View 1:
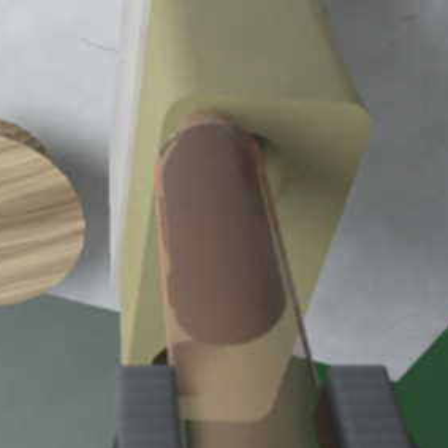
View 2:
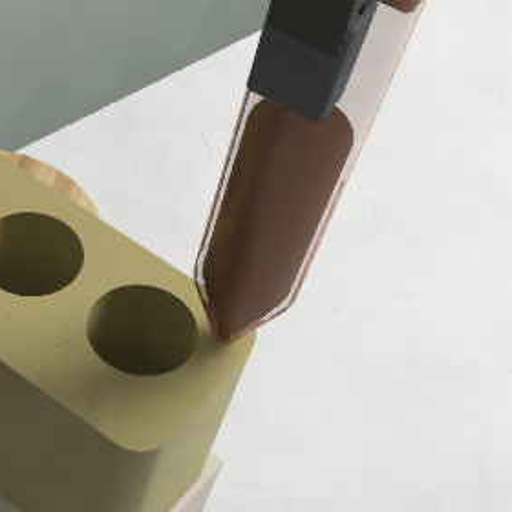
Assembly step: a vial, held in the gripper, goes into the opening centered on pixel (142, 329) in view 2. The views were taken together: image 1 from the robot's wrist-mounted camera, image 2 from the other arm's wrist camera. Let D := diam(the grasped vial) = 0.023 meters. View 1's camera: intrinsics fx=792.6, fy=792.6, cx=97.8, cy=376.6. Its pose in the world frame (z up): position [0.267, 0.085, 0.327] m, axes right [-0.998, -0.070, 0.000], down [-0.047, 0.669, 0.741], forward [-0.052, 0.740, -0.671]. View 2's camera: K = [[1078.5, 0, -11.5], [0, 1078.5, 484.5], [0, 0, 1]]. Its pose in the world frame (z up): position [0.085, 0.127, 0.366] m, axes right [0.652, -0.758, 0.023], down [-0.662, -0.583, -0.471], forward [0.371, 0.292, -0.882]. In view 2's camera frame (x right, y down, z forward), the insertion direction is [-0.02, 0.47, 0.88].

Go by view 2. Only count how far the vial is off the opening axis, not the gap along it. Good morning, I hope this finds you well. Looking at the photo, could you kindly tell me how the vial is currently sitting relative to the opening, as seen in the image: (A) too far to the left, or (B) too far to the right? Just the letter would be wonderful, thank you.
B
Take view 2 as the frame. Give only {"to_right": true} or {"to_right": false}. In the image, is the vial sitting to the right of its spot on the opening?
{"to_right": true}
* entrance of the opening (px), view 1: (236, 181)
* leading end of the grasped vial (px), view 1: (199, 120)
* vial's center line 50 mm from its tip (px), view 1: (222, 261)
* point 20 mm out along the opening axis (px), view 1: (246, 232)
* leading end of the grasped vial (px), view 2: (225, 334)
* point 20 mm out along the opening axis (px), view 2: (155, 274)
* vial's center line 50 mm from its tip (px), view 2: (281, 180)
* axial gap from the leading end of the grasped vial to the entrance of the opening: 0.1 mm
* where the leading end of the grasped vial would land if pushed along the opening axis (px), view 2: (225, 335)
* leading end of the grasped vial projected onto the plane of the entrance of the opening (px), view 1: (199, 120)
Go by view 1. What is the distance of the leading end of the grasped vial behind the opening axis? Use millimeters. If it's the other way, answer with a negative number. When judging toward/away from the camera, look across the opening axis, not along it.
-18.6
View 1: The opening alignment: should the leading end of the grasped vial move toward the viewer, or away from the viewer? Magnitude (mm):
away, 18.6 mm
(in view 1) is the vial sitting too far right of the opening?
no
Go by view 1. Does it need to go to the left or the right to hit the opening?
right
